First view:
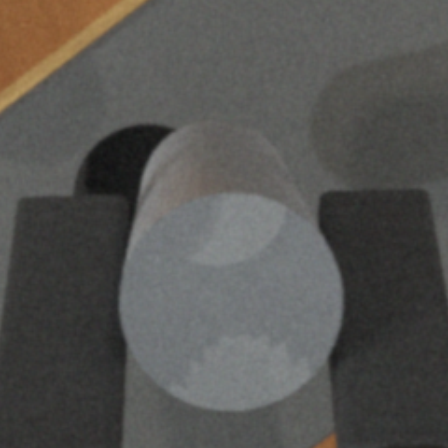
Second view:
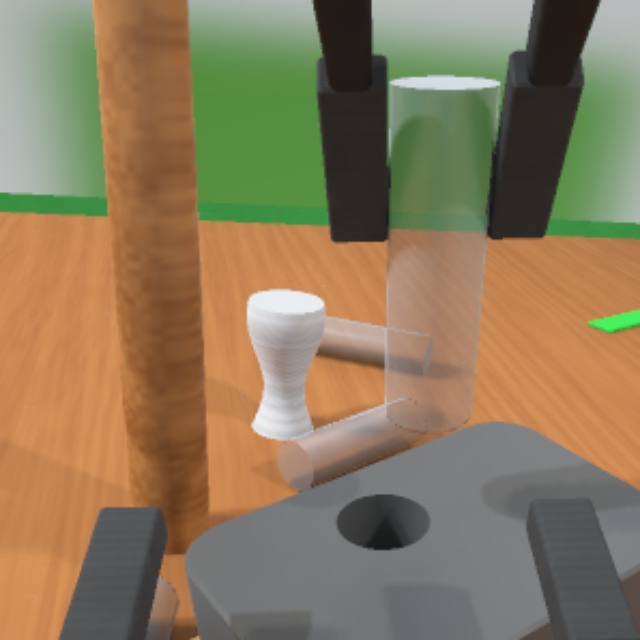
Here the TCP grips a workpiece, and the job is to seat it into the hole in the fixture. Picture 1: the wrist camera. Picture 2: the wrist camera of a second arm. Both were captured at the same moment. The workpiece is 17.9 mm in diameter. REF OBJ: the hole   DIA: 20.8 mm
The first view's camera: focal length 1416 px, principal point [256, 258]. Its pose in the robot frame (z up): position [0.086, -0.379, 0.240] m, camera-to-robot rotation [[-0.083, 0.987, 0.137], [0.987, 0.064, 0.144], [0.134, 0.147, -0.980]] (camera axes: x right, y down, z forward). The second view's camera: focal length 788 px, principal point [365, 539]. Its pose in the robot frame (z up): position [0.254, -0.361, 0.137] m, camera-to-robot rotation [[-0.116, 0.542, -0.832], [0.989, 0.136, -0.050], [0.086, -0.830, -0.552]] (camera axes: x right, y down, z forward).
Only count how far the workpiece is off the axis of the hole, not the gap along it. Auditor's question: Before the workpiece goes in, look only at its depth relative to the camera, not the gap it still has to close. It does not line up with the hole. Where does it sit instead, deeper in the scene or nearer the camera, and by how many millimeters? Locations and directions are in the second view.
Deeper in the scene, 5.3 mm

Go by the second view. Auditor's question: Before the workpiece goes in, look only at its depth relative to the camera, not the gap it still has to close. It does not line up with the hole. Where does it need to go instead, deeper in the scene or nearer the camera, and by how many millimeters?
Nearer the camera, 5.3 mm

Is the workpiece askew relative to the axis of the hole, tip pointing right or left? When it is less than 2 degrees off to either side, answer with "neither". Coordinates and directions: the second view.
neither

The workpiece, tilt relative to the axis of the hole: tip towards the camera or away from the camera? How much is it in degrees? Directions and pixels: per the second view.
towards, 2 degrees

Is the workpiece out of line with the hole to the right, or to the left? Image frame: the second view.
right

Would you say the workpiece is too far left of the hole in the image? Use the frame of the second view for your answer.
No
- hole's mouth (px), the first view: [148, 198]
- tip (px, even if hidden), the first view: [215, 191]
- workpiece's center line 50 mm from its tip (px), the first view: [227, 277]
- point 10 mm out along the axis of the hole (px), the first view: [144, 212]
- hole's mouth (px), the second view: [383, 520]
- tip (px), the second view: [427, 415]
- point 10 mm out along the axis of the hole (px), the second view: [383, 483]
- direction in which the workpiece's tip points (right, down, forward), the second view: [0.00, 0.81, 0.59]
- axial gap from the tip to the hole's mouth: 23.5 mm
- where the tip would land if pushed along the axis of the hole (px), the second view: [424, 507]
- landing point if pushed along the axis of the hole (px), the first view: [215, 161]
